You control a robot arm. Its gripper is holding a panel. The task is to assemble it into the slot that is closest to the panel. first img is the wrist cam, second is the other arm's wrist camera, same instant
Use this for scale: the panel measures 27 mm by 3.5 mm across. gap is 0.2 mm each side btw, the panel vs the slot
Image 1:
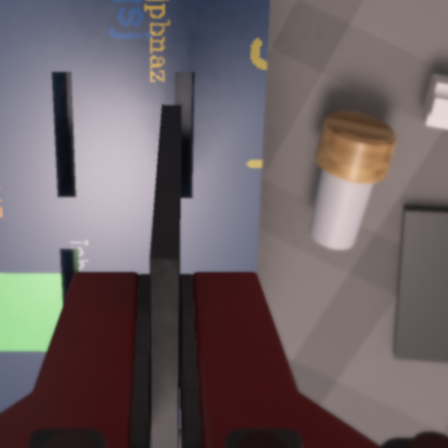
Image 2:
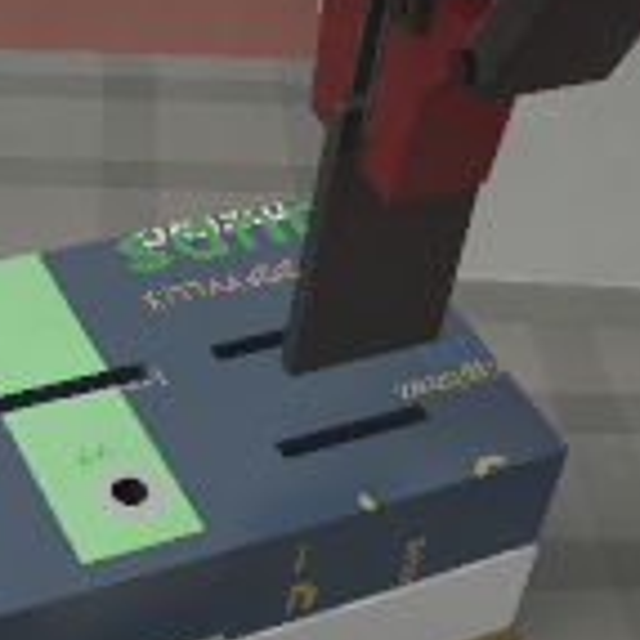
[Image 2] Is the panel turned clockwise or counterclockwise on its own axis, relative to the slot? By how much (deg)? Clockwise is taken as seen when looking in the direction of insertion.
counterclockwise, 0.2 degrees
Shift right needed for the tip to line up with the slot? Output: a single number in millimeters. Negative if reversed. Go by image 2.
1.9
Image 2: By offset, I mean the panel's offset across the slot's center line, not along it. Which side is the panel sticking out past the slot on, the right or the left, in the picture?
left
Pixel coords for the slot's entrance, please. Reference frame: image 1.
(183, 137)
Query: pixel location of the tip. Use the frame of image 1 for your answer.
(171, 174)
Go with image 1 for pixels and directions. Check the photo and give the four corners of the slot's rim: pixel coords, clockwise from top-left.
(174, 72), (194, 72), (192, 198), (173, 198)
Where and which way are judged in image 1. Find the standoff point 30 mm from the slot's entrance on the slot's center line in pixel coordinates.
(186, 214)
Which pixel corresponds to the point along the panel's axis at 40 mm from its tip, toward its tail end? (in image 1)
(166, 312)
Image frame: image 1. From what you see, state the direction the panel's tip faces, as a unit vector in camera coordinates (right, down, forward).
[0.02, -0.30, 0.95]
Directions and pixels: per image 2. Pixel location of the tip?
(360, 352)
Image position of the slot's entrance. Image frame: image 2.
(354, 431)
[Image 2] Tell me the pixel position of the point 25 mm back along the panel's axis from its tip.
(390, 225)
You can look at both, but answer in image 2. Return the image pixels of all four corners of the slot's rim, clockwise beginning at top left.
(273, 443), (419, 403), (431, 419), (284, 459)
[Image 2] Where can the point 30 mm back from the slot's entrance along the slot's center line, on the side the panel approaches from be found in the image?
(387, 289)
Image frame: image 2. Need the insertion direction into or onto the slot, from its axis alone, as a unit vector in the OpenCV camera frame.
[-0.17, 0.76, 0.63]
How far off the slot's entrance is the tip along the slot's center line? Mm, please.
15.2 mm
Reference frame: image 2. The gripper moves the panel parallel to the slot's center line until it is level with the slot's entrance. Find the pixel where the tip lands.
(344, 421)
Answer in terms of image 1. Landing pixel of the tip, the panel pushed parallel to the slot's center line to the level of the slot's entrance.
(171, 139)
